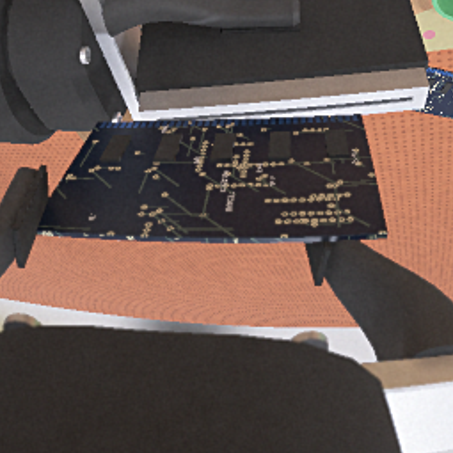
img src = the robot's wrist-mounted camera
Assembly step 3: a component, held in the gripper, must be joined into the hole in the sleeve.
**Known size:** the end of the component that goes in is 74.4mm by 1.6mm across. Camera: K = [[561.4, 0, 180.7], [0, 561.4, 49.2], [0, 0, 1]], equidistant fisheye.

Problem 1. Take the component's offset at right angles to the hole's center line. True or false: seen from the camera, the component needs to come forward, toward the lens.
False
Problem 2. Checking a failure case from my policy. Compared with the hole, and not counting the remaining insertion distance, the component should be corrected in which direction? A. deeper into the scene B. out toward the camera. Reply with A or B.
A
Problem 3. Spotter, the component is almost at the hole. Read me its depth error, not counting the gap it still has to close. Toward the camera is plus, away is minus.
+4.3 mm
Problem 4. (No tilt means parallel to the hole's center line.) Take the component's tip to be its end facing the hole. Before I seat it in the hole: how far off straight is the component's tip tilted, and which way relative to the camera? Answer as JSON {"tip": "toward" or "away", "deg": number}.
{"tip": "away", "deg": 28.6}
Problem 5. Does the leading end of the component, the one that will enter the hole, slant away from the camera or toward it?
away
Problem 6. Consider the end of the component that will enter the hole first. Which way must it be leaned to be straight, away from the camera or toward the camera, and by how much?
Toward the camera, 28.6°
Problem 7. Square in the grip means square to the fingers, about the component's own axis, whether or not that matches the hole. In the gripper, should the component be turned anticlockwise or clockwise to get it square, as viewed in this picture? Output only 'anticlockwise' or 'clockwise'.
clockwise
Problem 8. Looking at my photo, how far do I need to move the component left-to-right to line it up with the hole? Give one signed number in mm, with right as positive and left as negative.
+16.7 mm
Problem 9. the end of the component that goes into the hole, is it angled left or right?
right
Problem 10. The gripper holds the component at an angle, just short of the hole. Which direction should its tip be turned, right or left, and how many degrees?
Left, 4.3 degrees
